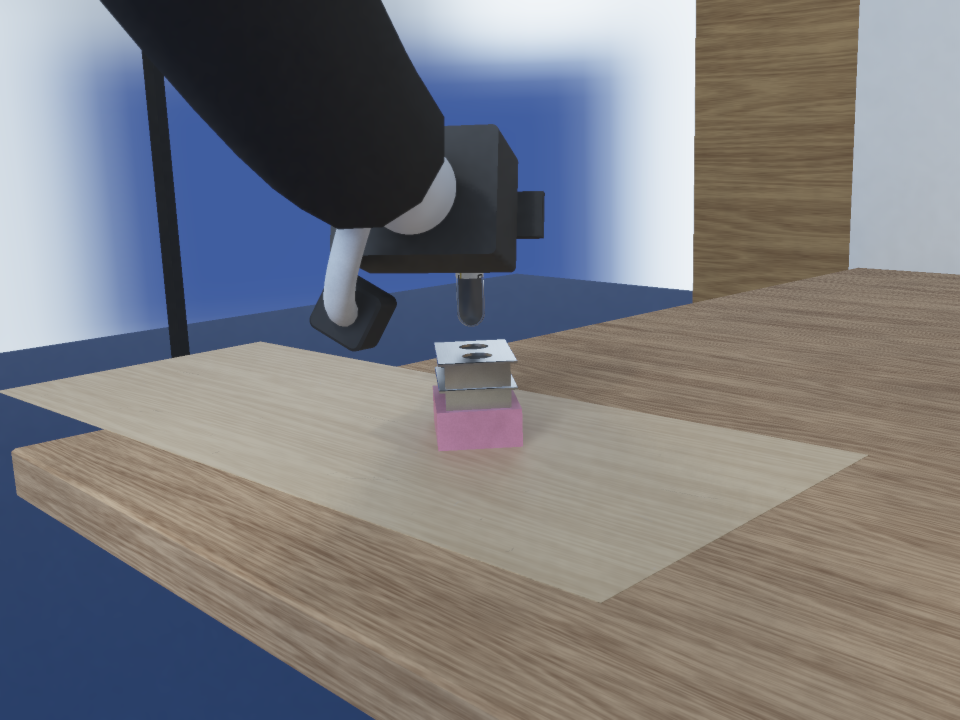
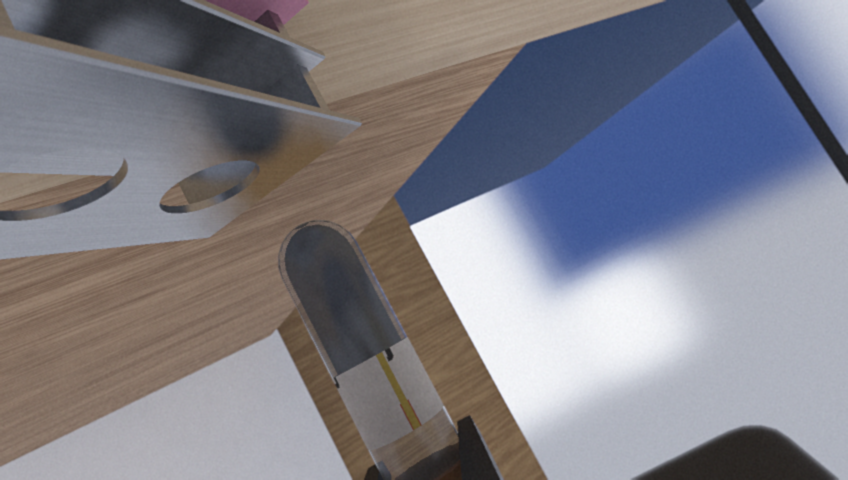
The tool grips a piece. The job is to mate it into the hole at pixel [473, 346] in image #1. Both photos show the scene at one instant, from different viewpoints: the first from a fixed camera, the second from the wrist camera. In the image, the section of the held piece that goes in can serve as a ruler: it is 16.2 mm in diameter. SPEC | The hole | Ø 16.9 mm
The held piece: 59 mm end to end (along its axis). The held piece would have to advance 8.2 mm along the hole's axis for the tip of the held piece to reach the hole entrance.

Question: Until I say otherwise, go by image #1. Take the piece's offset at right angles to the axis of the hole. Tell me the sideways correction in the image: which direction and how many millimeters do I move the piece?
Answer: Right, 1 mm

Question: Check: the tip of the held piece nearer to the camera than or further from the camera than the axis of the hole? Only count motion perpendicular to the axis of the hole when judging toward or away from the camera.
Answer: further
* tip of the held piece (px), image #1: (471, 326)
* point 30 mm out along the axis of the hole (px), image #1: (471, 294)
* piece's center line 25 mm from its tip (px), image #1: (470, 283)
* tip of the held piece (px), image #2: (301, 225)
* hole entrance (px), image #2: (211, 187)
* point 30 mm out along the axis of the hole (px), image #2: (292, 350)
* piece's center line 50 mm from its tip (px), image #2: (422, 457)
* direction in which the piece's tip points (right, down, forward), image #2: [-0.48, -0.87, 0.12]
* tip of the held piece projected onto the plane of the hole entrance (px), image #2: (283, 190)
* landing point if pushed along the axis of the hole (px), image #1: (471, 339)
